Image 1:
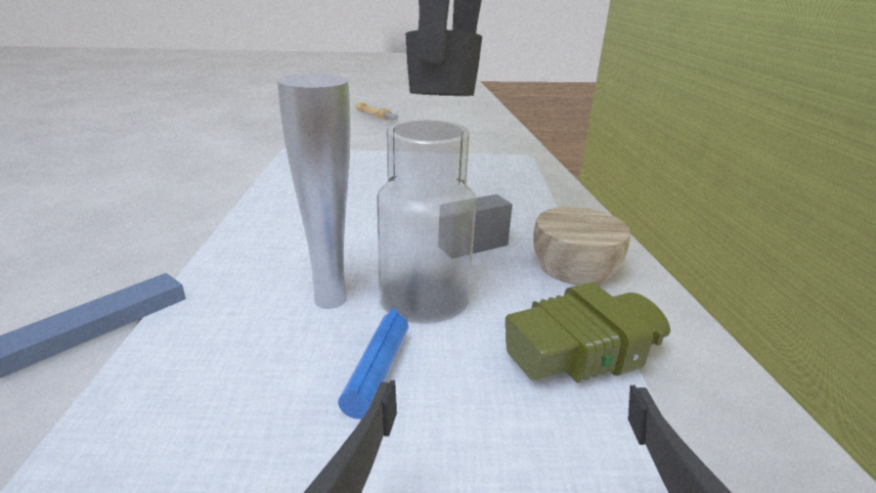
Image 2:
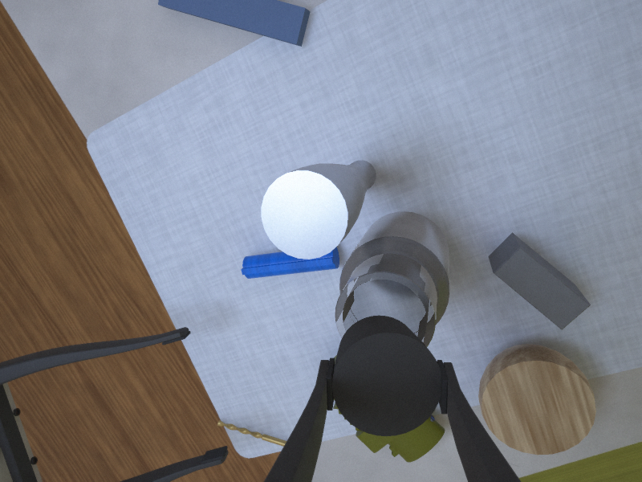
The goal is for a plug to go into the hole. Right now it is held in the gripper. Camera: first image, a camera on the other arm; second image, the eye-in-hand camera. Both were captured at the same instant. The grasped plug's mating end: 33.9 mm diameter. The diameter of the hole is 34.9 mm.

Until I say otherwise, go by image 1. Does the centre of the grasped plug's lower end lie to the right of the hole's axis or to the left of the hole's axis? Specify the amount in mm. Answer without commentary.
right, 6.0 mm

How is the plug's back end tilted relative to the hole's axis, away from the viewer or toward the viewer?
away

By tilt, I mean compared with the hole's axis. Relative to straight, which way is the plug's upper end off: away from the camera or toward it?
Its upper end is off away from the camera.

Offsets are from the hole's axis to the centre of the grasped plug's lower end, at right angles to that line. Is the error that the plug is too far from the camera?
No
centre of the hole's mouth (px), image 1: [428, 130]
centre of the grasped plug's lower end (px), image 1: [441, 94]
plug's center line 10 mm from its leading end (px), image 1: [442, 72]
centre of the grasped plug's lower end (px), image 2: [378, 354]
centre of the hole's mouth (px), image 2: [383, 319]
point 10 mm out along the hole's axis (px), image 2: [380, 329]
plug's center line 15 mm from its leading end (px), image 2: [383, 371]
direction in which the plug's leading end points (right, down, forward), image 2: [0.01, -0.16, 0.99]
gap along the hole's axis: 18.2 mm
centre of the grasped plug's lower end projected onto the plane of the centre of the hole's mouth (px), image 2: [384, 334]
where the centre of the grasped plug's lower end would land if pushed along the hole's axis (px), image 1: [440, 131]
